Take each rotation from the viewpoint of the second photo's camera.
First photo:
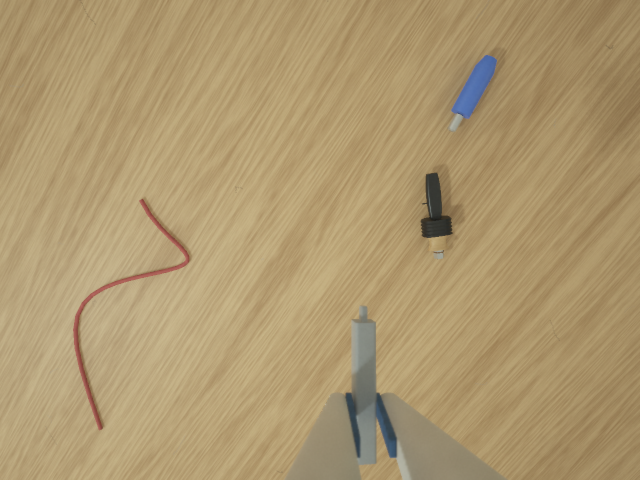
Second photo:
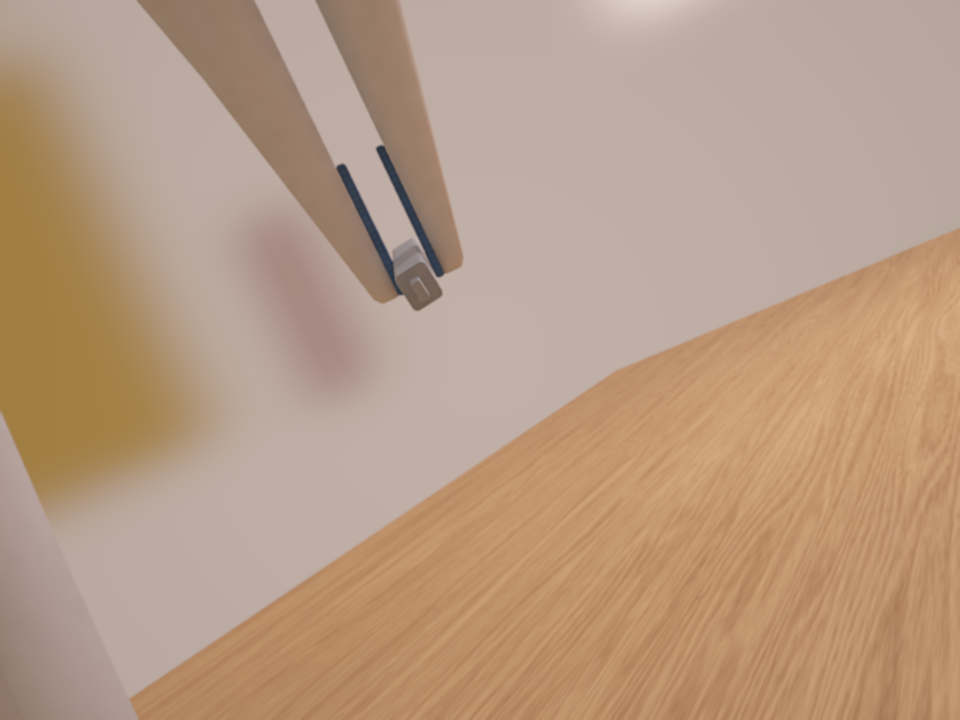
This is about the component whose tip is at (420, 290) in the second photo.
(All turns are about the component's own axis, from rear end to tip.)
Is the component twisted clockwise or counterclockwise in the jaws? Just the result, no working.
Counterclockwise
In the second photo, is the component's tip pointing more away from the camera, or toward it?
Toward
